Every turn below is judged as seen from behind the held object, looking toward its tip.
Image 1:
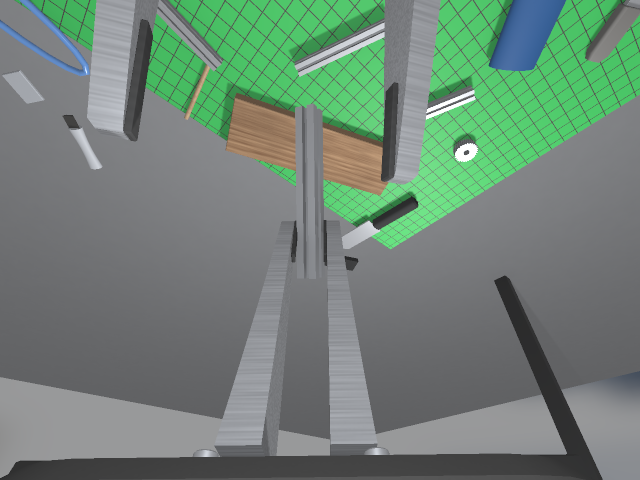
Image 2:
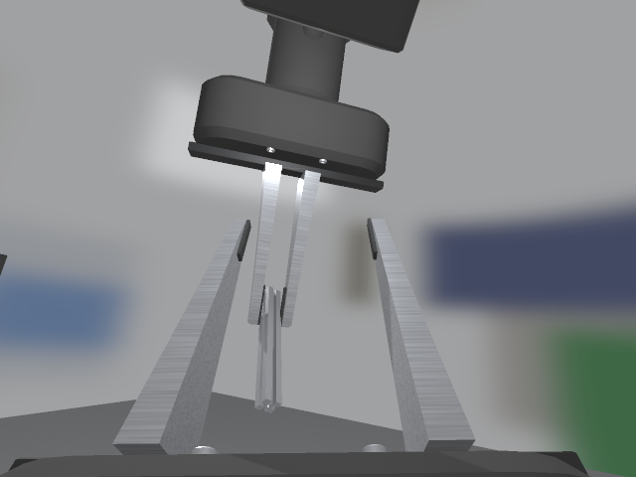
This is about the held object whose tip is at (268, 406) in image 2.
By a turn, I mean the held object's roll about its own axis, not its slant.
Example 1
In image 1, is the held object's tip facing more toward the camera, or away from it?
Away

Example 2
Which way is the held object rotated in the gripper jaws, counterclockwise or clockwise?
Counterclockwise

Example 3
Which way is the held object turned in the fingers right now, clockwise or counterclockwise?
Counterclockwise
